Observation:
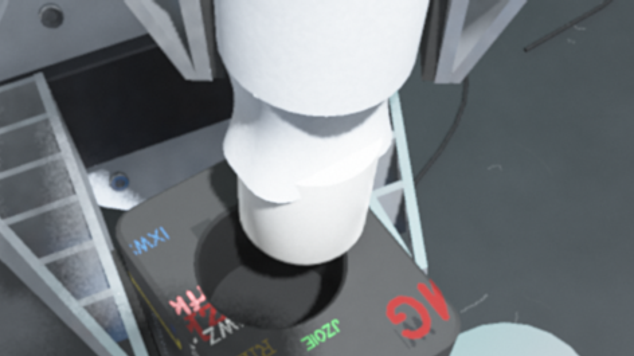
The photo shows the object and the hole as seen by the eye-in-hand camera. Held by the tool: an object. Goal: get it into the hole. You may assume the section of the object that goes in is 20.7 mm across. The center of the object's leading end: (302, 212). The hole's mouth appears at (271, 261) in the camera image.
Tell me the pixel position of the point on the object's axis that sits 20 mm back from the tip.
(309, 130)
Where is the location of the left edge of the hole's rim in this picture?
(197, 261)
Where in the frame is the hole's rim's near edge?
(271, 326)
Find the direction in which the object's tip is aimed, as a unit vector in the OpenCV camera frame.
[-0.09, 0.39, 0.91]
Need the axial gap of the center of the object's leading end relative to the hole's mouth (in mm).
1
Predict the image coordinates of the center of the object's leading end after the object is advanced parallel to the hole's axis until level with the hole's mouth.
(302, 216)
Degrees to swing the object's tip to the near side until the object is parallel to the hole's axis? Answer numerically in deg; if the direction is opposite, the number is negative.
0
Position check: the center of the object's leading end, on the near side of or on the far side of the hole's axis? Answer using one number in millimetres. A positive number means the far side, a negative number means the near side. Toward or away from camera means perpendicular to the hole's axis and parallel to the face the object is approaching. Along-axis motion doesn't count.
9
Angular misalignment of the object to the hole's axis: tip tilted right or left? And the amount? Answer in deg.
2° left
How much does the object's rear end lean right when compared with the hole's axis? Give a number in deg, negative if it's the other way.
2
